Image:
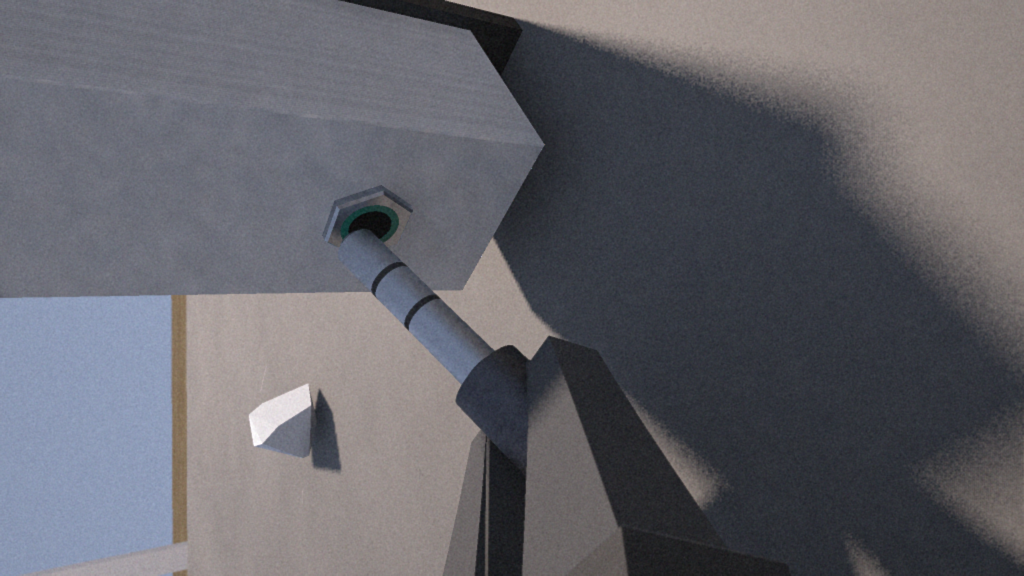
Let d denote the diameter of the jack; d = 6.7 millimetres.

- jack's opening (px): (370, 227)
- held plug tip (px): (352, 242)
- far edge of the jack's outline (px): (375, 241)
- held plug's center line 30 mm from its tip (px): (486, 375)
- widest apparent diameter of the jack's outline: 45 px
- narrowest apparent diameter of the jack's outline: 30 px
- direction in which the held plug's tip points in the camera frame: [-0.69, -0.62, 0.38]
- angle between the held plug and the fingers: 45°
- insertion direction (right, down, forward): [-0.39, -0.75, 0.54]
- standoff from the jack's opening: 1.4 mm
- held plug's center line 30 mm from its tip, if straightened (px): (414, 410)
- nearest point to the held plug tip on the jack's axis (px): (372, 233)
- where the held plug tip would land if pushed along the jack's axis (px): (349, 235)

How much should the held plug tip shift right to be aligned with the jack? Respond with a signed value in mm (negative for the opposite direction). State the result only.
3.3

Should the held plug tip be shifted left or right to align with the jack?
right

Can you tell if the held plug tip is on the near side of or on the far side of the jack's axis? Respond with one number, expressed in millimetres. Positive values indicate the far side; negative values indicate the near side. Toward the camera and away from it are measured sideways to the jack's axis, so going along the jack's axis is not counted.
0.3

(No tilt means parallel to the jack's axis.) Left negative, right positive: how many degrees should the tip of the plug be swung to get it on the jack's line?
20°

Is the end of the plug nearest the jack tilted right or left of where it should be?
left

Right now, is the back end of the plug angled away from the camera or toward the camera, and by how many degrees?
Away from the camera, 5 degrees
